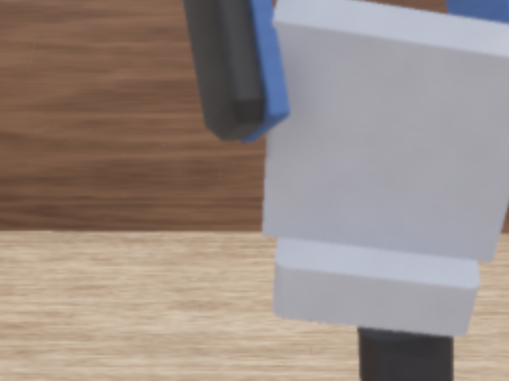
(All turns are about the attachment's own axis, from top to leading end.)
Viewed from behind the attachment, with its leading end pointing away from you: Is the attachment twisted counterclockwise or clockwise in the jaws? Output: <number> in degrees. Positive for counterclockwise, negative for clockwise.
-24
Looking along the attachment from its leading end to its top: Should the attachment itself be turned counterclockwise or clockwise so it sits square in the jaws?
clockwise
